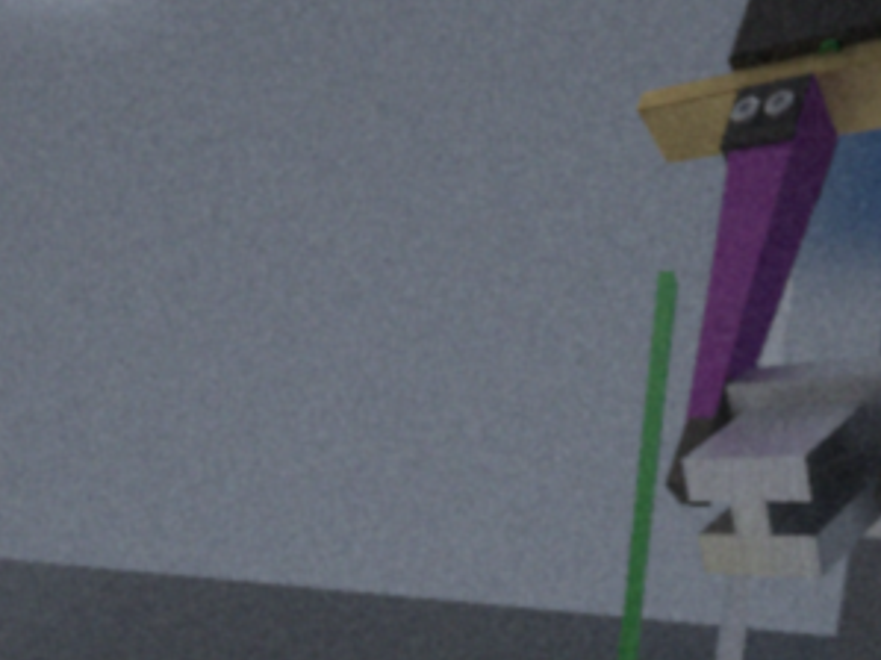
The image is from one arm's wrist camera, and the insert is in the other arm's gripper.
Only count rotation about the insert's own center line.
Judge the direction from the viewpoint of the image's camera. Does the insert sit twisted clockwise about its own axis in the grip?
no
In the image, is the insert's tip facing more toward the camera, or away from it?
toward
